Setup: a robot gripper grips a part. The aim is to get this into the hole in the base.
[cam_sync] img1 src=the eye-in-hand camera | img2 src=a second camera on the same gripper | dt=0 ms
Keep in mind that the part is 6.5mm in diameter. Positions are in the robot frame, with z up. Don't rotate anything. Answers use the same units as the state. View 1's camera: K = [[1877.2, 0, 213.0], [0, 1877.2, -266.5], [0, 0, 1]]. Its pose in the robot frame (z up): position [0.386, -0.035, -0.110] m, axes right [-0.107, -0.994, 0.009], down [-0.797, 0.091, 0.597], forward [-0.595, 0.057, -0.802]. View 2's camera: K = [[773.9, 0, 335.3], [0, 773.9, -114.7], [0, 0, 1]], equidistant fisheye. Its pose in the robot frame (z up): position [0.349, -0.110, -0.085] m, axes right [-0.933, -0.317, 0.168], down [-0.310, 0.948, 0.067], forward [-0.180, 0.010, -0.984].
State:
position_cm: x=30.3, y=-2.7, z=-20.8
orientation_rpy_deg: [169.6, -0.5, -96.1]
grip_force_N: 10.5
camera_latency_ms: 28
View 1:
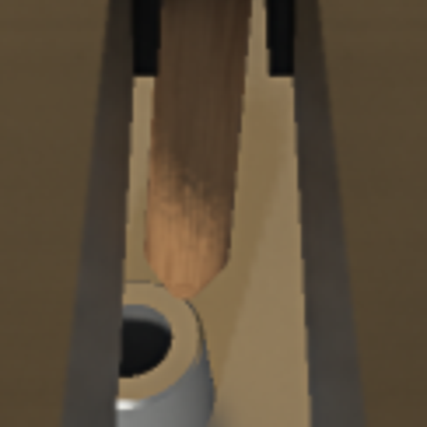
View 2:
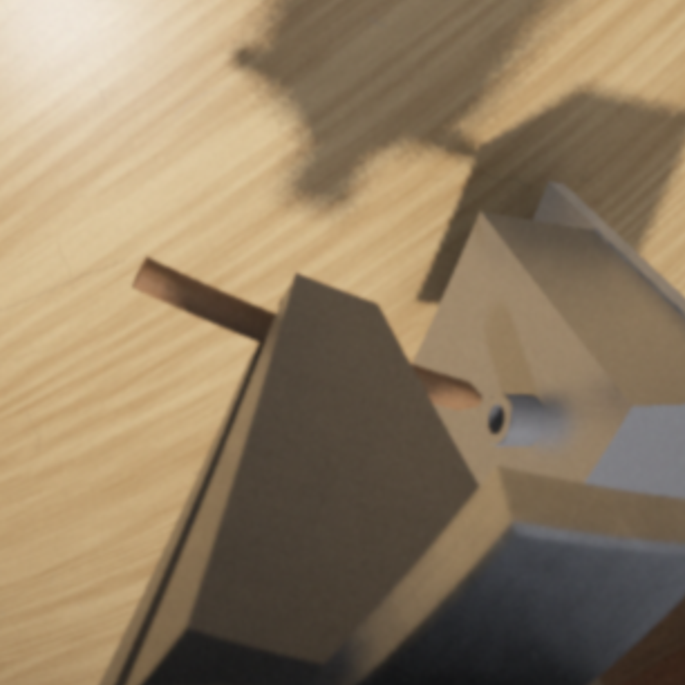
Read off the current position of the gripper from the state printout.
x=30.3, y=-2.7, z=-20.8
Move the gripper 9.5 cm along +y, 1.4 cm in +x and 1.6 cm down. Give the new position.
x=31.7, y=6.8, z=-22.4
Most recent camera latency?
28 ms
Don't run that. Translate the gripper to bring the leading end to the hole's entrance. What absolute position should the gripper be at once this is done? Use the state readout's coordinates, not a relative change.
x=29.7, y=-2.2, z=-20.8
